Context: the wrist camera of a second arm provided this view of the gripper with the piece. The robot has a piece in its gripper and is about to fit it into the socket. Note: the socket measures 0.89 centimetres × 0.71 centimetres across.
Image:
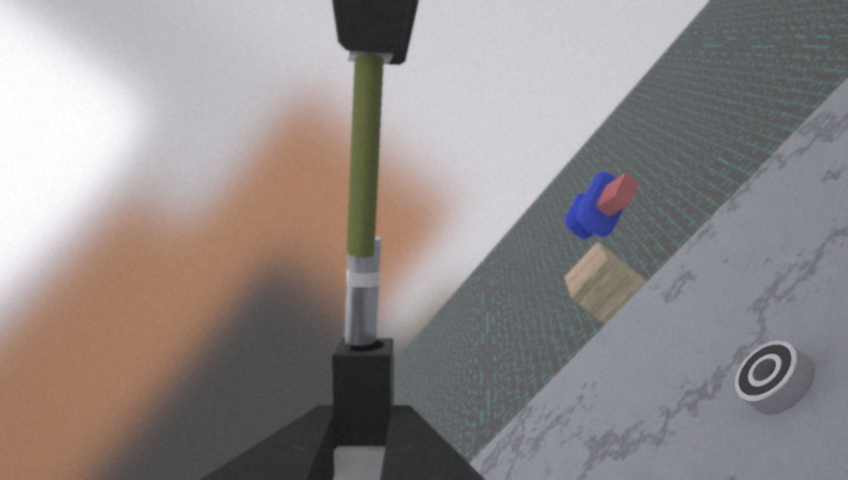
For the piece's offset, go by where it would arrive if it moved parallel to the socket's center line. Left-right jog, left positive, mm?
-1.6 mm
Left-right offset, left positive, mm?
1.6 mm
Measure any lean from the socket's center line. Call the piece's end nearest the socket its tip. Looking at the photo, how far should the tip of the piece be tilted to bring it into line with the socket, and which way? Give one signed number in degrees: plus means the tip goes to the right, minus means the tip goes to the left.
3°
